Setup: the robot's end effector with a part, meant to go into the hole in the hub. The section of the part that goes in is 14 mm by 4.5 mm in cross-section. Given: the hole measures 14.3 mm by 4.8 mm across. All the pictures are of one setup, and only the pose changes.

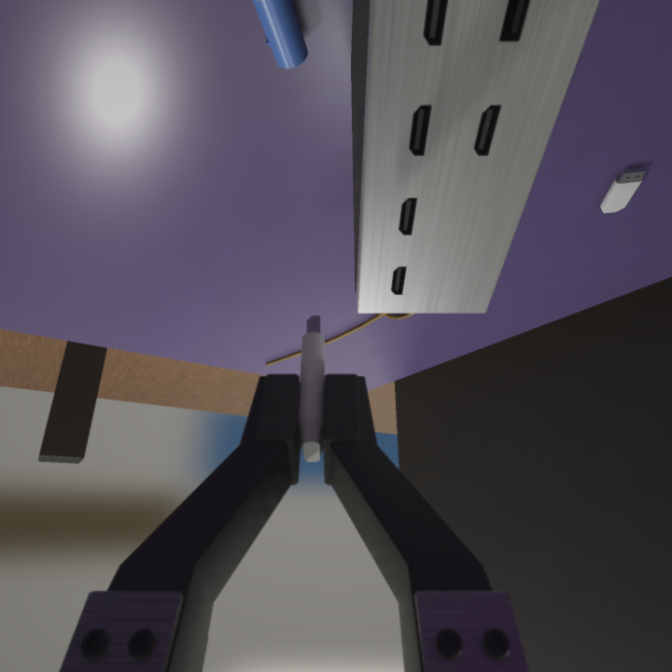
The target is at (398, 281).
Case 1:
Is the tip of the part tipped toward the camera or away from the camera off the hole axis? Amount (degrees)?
0°
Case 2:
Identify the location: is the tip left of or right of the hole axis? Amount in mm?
31 mm left
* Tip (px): (314, 329)

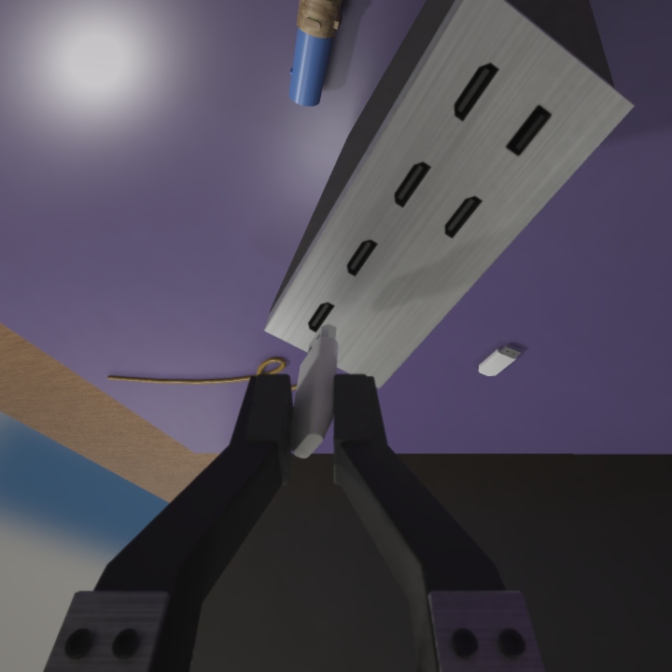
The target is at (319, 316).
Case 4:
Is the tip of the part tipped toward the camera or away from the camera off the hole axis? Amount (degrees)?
4° toward
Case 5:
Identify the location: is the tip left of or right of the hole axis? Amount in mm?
2 mm right
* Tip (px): (321, 337)
